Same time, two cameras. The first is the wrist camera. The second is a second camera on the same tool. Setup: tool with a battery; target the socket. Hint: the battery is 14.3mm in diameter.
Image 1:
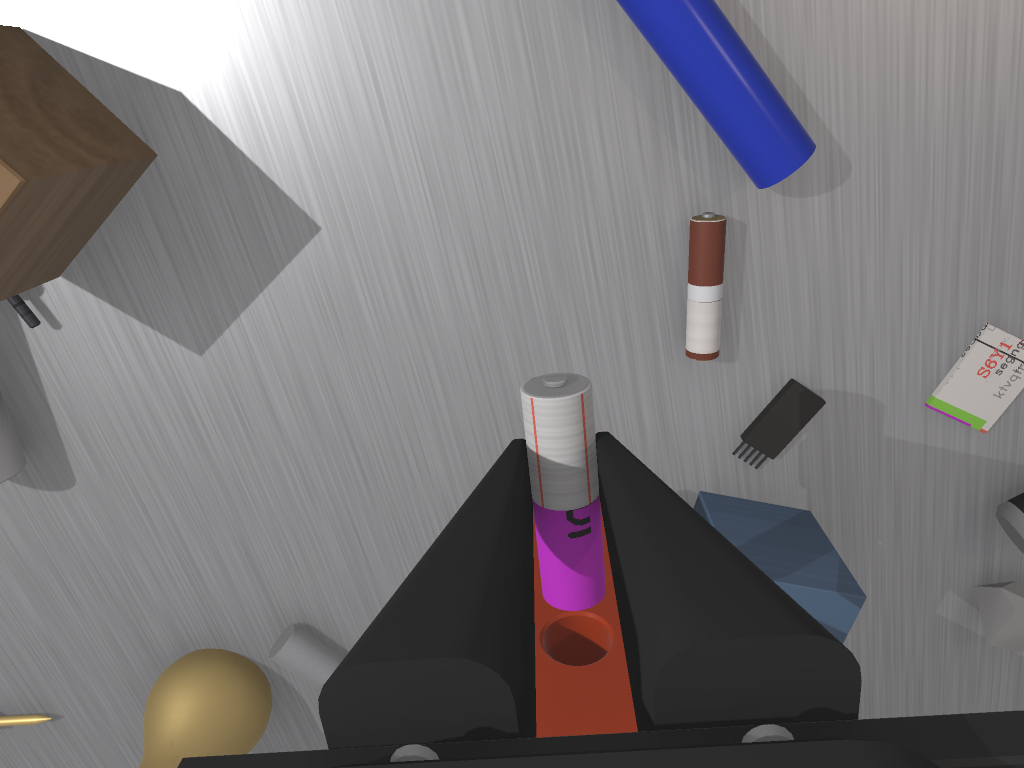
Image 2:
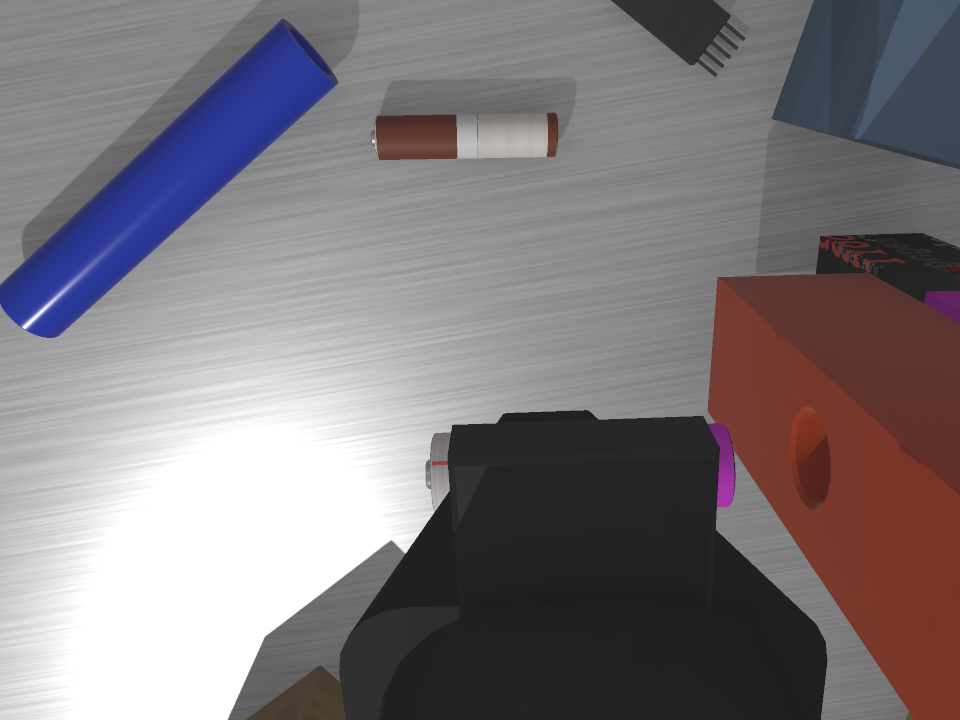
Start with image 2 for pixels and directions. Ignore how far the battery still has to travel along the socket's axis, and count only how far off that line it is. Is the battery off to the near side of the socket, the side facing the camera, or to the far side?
near
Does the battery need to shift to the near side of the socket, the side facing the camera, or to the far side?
far
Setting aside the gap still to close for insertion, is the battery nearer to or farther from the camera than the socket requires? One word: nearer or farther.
nearer
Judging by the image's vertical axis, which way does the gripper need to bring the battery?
Up
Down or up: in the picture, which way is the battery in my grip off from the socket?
down
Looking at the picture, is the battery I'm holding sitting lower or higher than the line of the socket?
lower
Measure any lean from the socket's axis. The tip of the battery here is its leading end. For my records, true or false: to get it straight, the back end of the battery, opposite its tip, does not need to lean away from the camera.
True
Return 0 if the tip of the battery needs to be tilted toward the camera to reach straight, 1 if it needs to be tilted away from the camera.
1
